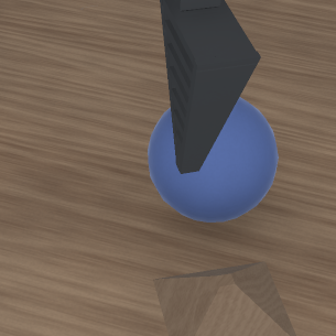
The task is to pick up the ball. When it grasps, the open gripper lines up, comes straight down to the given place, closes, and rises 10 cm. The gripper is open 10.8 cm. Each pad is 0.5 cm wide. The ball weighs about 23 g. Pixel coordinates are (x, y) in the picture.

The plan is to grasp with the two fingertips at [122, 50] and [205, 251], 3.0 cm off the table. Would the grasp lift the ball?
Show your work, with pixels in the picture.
Way in: clear.
The fingers overlap it by 0.5 cm from their tips.
They only catch its edge, so the first finger pushes it aside.
Answer: No
